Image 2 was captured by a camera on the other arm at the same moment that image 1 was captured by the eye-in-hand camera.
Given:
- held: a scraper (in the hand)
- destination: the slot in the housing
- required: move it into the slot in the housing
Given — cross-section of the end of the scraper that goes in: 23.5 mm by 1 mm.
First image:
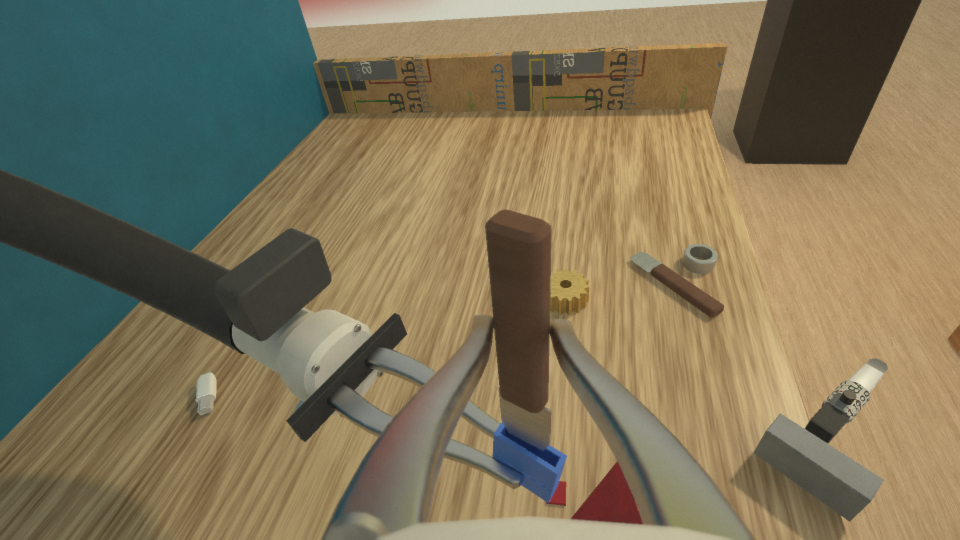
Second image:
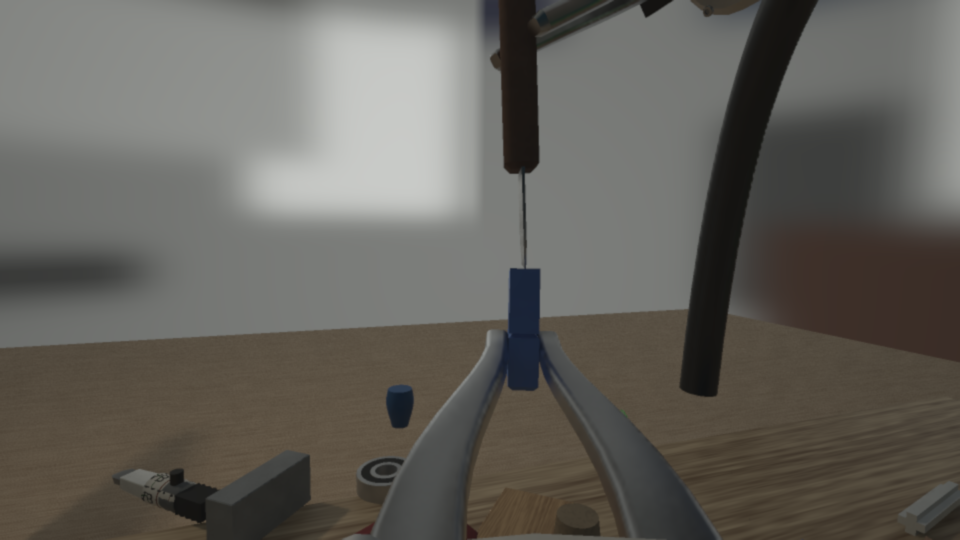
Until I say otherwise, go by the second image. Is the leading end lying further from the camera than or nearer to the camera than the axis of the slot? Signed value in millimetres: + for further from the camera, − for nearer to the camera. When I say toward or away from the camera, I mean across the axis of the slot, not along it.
-2.1
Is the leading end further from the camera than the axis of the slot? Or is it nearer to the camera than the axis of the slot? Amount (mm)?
2.1 mm nearer
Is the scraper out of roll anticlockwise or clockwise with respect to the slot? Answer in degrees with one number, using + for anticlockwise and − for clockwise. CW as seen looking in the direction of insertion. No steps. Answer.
1
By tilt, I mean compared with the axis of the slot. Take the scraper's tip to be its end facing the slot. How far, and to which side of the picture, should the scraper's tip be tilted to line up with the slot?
3° to the left
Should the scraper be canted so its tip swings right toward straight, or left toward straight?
Left
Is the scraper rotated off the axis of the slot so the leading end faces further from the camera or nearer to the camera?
Further
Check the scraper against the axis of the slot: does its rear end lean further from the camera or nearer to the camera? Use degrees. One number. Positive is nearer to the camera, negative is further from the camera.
7
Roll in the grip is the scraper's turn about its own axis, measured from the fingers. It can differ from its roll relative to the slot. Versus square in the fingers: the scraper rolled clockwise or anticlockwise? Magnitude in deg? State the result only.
29° clockwise
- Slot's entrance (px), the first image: [529, 444]
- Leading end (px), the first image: [525, 441]
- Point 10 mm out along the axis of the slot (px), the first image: [531, 434]
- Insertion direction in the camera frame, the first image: [0.00, 0.70, 0.72]
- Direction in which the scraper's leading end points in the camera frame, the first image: [0.08, 0.77, 0.63]
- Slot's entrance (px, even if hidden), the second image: [523, 270]
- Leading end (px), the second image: [523, 266]
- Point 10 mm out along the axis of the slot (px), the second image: [523, 241]
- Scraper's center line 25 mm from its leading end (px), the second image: [521, 192]
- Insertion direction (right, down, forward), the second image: [-0.02, 1.00, -0.05]
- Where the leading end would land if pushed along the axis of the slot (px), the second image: [523, 270]
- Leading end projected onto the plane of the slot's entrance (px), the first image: [525, 442]
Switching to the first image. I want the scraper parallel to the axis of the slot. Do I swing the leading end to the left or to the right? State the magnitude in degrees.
6° left
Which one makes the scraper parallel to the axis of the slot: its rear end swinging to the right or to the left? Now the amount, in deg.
6° right
